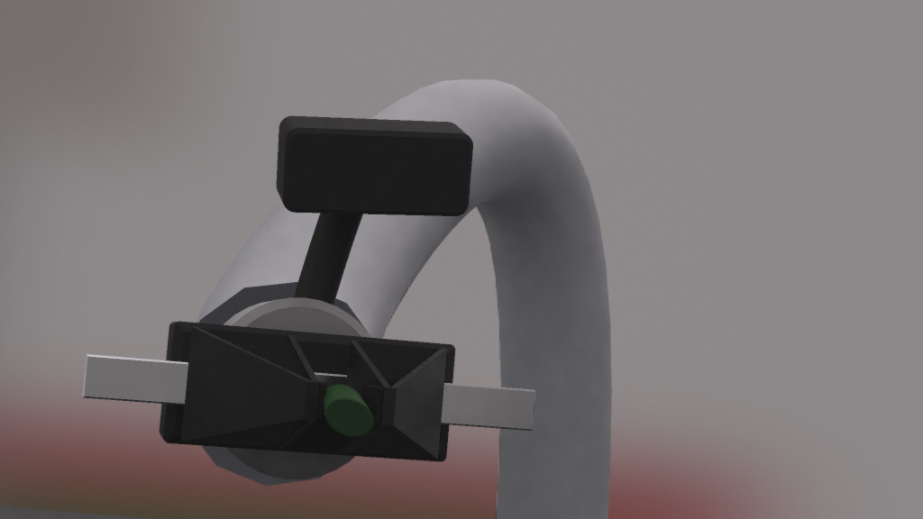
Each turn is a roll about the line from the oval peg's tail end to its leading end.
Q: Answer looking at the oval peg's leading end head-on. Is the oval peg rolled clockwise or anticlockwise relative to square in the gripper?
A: clockwise
